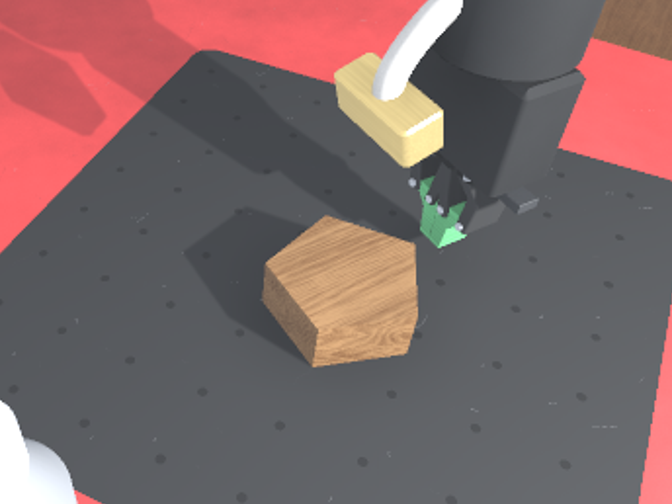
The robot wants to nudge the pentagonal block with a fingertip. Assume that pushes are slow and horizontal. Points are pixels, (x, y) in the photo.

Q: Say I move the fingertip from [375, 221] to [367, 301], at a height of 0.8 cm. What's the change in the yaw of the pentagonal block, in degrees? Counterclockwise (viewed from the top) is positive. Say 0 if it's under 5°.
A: -39
